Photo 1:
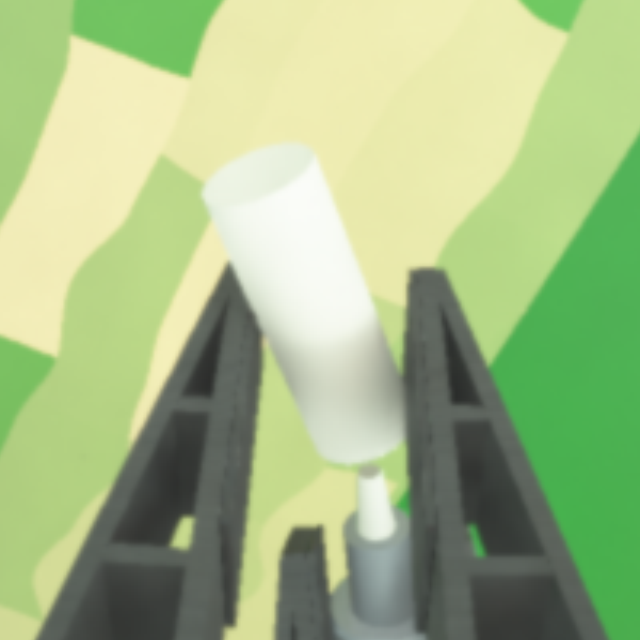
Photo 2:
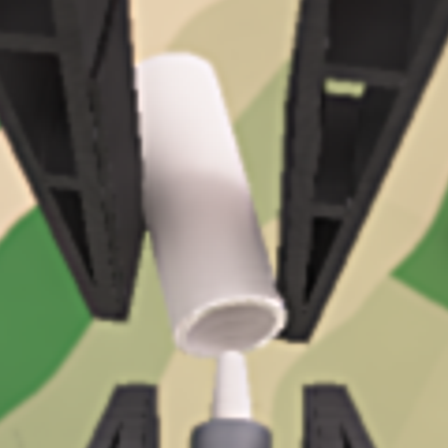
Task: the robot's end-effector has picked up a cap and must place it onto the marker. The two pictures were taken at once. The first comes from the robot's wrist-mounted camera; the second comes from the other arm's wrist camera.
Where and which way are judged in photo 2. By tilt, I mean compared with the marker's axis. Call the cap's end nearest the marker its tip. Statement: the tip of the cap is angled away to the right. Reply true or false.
true
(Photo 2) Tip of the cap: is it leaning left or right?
Right.
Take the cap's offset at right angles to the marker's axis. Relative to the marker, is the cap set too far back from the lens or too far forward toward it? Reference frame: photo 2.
Too far back from the lens, 2.0 mm.
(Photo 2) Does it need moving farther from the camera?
No.
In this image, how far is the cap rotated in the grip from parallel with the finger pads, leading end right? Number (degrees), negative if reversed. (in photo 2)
21
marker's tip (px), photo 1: [369, 471]
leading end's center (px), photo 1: [365, 429]
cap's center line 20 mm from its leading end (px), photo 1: [299, 273]
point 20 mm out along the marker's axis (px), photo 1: [350, 313]
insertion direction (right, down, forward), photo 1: [0.08, 0.89, 0.45]
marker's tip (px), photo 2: [230, 357]
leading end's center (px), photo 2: [230, 330]
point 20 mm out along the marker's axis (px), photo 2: [231, 183]
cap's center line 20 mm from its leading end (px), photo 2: [187, 167]
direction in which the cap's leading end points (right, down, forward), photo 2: [0.24, 0.81, -0.53]
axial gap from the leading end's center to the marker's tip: 4.1 mm
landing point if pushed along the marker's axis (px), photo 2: [230, 368]
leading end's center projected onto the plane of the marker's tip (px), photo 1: [369, 459]
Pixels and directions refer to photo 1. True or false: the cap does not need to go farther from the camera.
True
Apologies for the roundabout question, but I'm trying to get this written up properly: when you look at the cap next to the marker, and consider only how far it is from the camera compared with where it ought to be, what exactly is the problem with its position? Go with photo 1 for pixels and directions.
It's too far from the camera
